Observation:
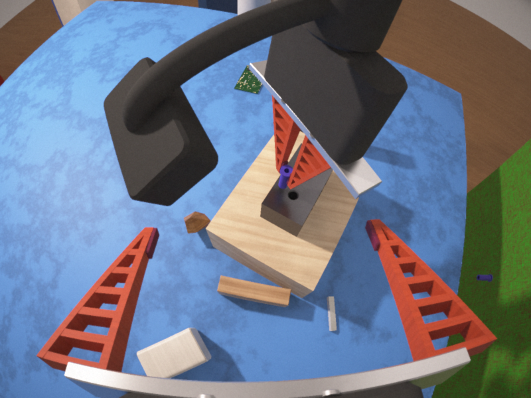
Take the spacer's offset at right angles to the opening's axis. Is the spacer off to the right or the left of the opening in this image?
The left
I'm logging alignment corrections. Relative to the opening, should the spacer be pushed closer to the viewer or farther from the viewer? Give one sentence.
It should be pushed closer to the viewer.
